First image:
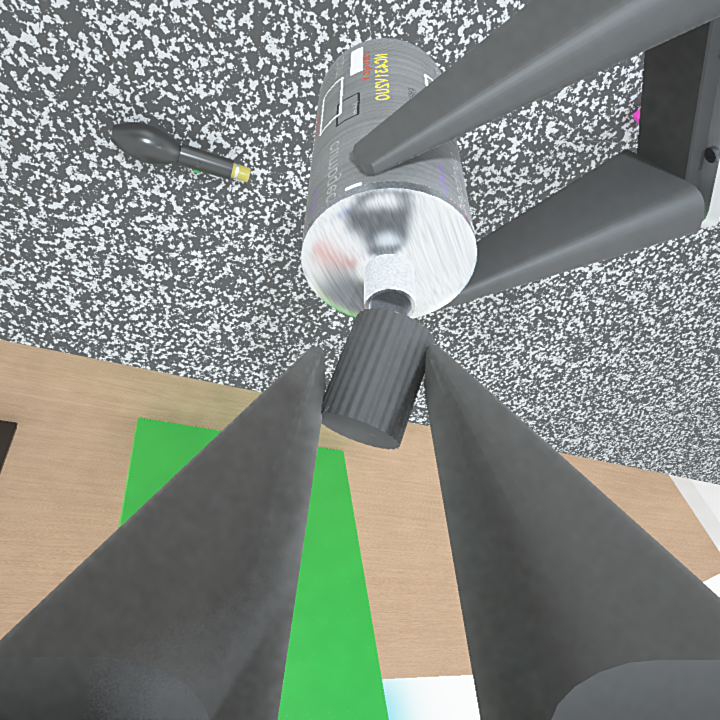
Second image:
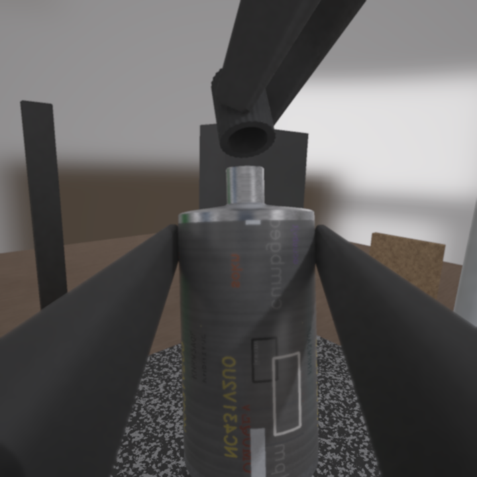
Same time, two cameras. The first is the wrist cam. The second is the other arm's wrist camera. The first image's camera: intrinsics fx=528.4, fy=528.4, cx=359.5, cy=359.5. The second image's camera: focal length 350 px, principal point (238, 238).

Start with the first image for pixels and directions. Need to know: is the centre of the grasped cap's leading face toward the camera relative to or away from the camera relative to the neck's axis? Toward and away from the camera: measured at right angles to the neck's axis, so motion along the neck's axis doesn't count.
Toward
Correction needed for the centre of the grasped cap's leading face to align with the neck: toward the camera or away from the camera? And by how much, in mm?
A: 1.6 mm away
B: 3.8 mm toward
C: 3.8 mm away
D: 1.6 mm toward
A
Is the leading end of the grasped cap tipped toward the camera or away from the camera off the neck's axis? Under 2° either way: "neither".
Toward
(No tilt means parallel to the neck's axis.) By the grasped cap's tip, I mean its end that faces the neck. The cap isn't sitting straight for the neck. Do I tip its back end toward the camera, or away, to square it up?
Toward
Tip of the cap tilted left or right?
Right
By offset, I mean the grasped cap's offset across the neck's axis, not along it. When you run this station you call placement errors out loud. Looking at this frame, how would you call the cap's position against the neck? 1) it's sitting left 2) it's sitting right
2
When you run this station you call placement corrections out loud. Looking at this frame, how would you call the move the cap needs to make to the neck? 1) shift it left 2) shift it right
1
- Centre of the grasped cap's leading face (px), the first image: (395, 330)
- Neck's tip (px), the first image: (390, 306)
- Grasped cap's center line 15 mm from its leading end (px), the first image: (375, 383)
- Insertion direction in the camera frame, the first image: [0.01, -0.79, 0.61]
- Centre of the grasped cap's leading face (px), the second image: (247, 140)
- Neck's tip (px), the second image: (244, 168)
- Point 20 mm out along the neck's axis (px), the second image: (243, 114)
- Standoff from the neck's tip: 9.9 mm
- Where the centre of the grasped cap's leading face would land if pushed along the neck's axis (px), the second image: (248, 168)
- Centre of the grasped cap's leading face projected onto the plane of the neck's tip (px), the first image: (393, 302)
